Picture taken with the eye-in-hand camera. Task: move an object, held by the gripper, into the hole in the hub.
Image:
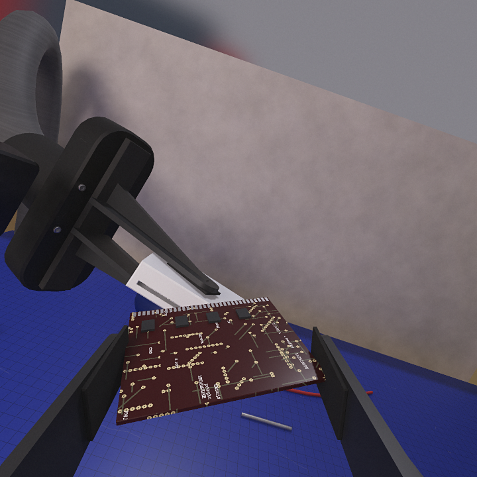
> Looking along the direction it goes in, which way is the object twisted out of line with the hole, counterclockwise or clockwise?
It's twisted 34° counterclockwise out of line.
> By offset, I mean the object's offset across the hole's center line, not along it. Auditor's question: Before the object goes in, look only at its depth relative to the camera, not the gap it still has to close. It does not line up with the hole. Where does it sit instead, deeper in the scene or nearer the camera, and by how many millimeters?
Nearer the camera, 12.7 mm
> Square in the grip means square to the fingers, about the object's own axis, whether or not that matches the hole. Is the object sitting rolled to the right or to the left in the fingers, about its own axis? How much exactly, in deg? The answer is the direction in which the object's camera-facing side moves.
0°
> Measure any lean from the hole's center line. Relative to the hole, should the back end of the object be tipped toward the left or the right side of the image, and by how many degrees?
Toward the left side, 15 degrees
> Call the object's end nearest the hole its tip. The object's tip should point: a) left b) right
b
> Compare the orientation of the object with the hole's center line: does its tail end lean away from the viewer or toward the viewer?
Away
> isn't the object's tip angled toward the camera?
yes
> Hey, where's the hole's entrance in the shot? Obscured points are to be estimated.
(191, 315)
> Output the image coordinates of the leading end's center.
(203, 305)
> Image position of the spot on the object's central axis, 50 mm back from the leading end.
(226, 378)
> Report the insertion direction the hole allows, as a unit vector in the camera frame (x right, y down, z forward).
[-0.06, -0.11, 0.99]
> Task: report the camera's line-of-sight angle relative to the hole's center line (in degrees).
22°
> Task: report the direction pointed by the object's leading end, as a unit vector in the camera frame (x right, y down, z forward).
[-0.28, -0.27, 0.92]
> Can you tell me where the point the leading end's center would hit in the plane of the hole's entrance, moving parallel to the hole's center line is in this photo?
(205, 295)
